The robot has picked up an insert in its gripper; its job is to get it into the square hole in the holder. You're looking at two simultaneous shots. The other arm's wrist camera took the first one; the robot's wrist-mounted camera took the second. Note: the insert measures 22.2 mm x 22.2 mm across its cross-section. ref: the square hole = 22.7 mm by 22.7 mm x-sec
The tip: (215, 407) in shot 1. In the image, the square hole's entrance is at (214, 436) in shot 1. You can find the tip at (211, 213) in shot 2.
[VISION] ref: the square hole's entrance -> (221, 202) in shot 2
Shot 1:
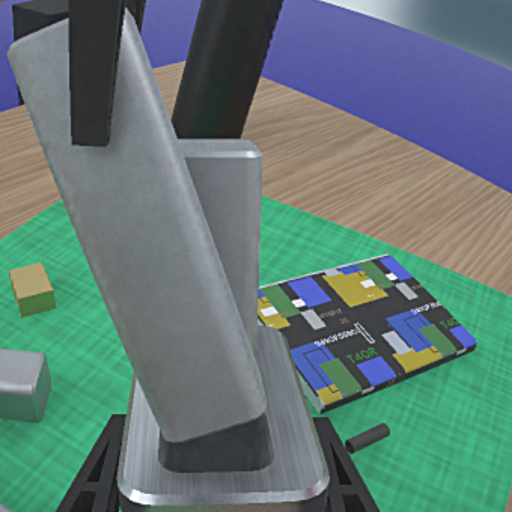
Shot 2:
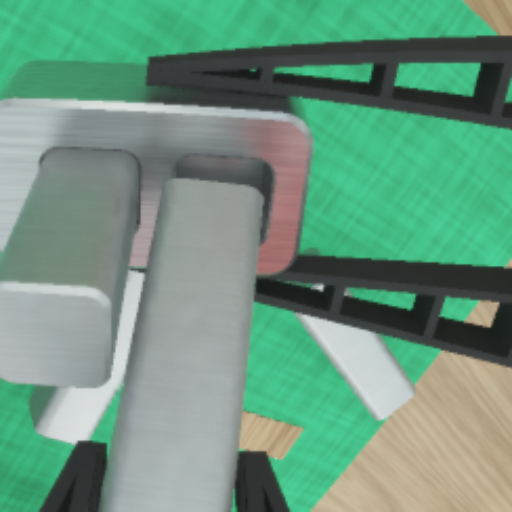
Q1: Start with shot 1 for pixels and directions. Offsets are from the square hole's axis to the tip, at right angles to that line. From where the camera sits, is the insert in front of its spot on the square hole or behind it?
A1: behind
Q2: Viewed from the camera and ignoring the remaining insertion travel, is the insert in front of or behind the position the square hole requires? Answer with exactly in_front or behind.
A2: behind
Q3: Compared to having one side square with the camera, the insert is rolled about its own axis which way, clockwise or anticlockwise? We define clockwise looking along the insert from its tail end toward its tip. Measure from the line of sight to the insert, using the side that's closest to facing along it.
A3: clockwise
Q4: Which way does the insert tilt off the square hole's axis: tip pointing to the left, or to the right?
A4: right
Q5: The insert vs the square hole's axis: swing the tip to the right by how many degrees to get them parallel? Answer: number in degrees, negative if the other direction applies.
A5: -19.2
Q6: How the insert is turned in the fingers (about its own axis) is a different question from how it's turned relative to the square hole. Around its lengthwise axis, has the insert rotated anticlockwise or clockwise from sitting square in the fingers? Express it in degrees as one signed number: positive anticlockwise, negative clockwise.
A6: 0.8
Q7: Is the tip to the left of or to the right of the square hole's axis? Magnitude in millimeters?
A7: 0 mm
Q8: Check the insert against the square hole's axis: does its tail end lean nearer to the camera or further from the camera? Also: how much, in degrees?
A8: 4.2° further
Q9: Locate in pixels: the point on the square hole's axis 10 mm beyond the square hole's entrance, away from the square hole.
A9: (214, 397)
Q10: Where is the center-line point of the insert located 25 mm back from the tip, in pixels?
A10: (174, 303)
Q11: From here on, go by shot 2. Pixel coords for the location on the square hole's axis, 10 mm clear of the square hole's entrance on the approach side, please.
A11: (222, 223)
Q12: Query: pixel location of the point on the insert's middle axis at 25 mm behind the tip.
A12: (198, 300)
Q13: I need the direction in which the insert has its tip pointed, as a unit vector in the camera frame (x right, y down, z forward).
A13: [0.12, -0.79, 0.61]
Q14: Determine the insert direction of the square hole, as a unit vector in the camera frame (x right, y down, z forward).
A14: [0.02, -0.55, 0.83]
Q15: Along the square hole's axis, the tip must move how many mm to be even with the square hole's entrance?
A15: 6 mm
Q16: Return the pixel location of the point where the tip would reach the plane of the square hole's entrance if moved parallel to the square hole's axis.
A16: (211, 201)
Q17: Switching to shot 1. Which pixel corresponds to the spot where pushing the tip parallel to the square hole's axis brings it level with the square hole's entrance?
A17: (215, 430)
